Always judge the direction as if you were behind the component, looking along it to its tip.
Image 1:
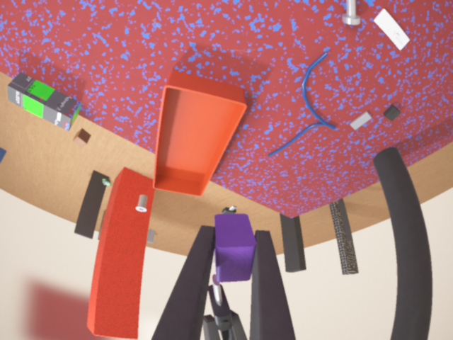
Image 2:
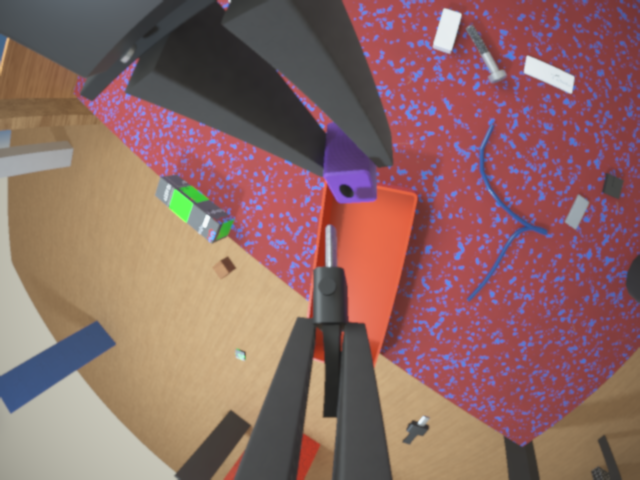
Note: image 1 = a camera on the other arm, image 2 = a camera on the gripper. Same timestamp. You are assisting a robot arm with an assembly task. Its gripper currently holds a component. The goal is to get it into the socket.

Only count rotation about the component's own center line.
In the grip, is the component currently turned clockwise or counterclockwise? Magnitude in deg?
counterclockwise, 7°
